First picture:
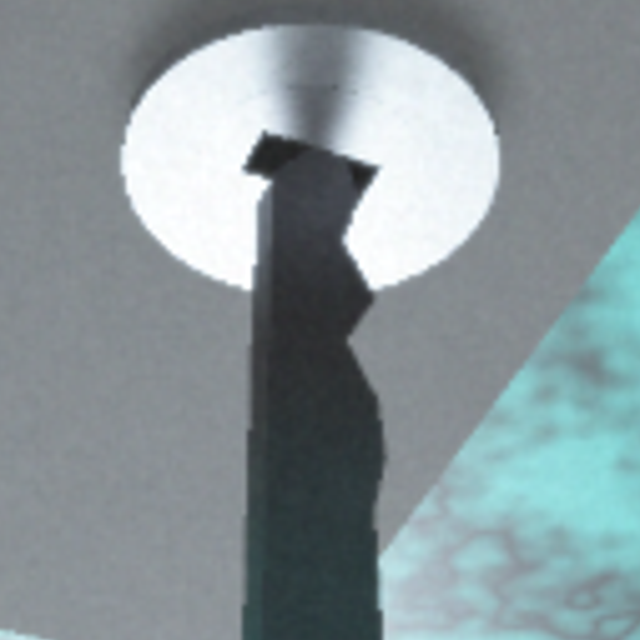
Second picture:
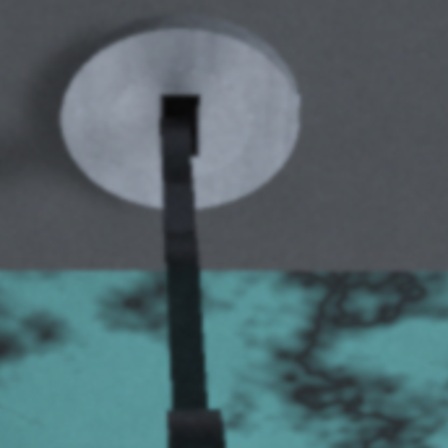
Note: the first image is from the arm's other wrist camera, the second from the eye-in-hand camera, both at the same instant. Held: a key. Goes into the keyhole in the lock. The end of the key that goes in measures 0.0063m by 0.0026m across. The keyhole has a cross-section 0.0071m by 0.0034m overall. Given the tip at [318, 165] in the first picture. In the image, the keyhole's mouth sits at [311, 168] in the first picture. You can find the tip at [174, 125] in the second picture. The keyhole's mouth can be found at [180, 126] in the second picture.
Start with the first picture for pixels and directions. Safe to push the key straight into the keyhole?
Not yet. Swing the key's back end 3 degrees closer to the camera, pivoting on its tip. Then guide it straight in.
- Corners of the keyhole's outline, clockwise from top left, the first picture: [261, 129], [382, 165], [358, 206], [239, 171]
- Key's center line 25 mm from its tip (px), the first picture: [317, 541]
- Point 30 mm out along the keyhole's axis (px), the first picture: [308, 615]
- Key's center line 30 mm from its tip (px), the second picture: [189, 412]
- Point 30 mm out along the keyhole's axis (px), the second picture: [178, 415]
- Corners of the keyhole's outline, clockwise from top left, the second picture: [160, 94], [200, 94], [199, 156], [161, 156]
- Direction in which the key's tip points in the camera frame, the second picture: [-0.04, -0.83, 0.55]
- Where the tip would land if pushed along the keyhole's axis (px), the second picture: [174, 124]
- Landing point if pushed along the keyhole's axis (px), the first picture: [318, 163]
